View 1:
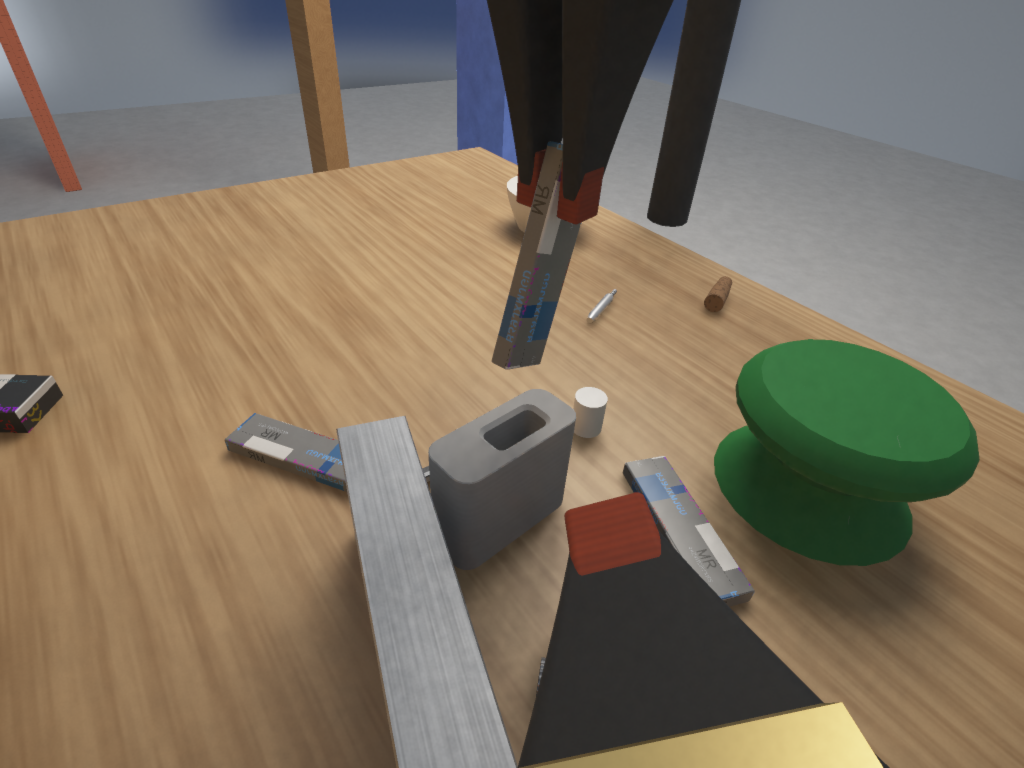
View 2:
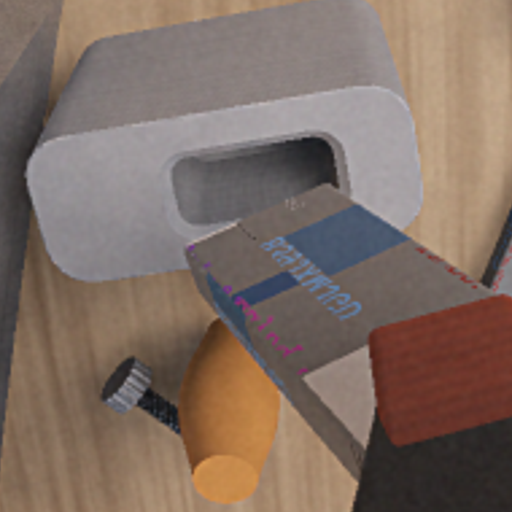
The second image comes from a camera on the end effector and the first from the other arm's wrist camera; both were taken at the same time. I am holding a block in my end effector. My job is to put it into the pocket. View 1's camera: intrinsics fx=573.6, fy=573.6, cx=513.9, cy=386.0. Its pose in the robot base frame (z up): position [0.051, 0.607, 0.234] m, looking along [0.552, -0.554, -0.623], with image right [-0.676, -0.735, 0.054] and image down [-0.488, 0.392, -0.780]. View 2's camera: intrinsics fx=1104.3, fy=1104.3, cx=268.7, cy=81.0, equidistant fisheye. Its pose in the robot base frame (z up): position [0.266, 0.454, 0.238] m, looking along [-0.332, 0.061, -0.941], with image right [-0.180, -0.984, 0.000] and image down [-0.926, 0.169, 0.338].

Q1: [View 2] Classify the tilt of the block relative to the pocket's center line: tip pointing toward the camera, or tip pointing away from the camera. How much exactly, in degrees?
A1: away, 10°
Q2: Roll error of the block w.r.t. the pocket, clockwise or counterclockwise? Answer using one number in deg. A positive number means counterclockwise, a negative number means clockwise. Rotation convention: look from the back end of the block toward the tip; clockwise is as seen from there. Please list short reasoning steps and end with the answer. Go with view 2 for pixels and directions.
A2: Across its tip, its midline runs from x=193, y=270 to x=335, y=207
Matched to the pocket, that would run from x=191, y=262 to x=336, y=215
So it's rolled about 6° counterclockwise
Answer: 6
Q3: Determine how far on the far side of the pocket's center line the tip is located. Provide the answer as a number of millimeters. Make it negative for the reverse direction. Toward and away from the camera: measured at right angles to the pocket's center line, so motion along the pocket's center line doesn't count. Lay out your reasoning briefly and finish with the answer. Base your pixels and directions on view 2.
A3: View 2: tip at x=265, y=238, pocket at x=254, y=186
View 1: tip at x=516, y=363, pocket at x=515, y=426
Let g be the gap along the axis, d the offset away from view 2's camera, and s the offset to the right in view 2
s ≈ 1.8 mm
In view 2 it looks 7.8 mm out along the axis: 0.43 g + 0.9 d - 0.01 s = 7.8
In view 1 it looks 26.4 mm out along the axis: 0.74 g - 0.56 d + 0.38 s = 26.4
Solving: g = 30.4 mm, d = -5.8 mm
Answer: -5.8
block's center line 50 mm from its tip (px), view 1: x=548, y=246
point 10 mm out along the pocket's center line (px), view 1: x=516, y=409
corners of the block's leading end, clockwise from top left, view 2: x=184, y=246, x=327, y=184, x=342, y=230, x=202, y=293
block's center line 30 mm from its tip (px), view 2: x=344, y=309
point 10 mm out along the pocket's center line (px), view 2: x=254, y=211
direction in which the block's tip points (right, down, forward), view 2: [-0.34, -0.17, 0.93]
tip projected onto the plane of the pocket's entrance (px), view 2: x=265, y=157
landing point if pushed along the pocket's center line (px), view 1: x=512, y=417
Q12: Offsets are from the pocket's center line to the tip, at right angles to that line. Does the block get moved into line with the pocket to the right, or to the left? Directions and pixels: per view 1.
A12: right
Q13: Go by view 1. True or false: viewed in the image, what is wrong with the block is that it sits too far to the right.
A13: False
